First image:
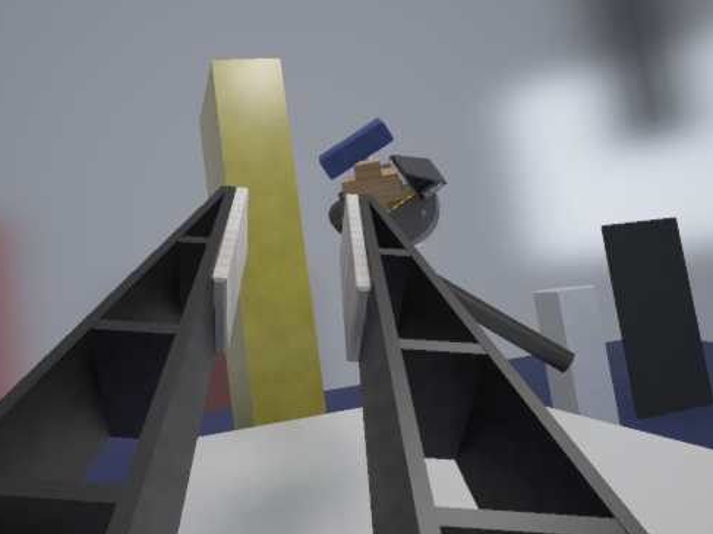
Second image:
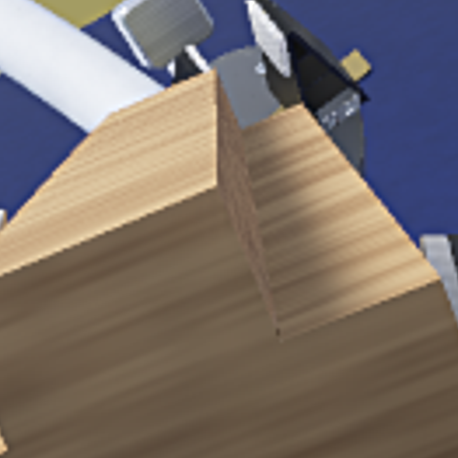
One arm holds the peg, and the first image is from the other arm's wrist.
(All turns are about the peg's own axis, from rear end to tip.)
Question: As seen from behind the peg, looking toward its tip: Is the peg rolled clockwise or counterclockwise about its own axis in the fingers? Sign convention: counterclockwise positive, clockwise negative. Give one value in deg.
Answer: 26
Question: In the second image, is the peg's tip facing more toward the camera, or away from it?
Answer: Away
